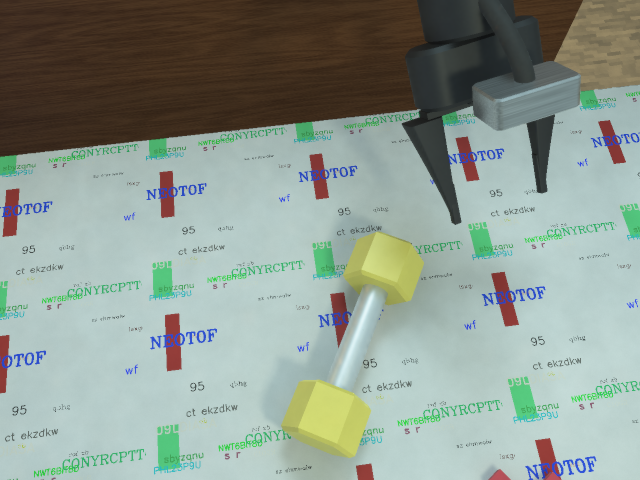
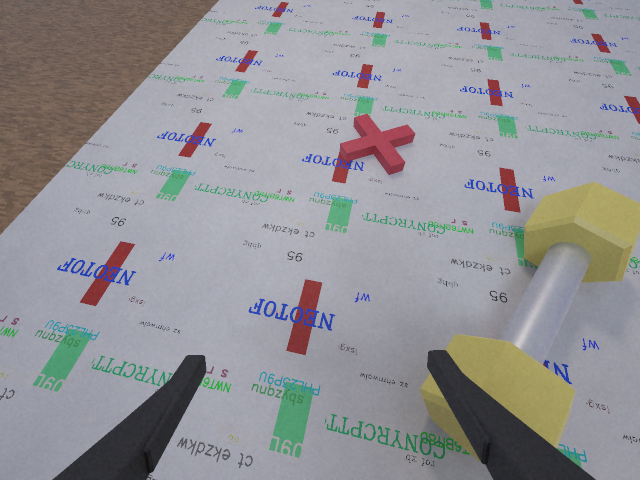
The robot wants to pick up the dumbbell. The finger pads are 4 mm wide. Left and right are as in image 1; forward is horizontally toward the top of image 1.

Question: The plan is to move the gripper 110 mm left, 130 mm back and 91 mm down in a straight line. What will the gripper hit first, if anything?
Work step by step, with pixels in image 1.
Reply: Path of the gripper's tip: (500, 207) to (365, 386)
Height above the table: 105 mm to 14 mm
After 135 mm, a finger hits the dumbbell at (358, 349).
Answer: The dumbbell
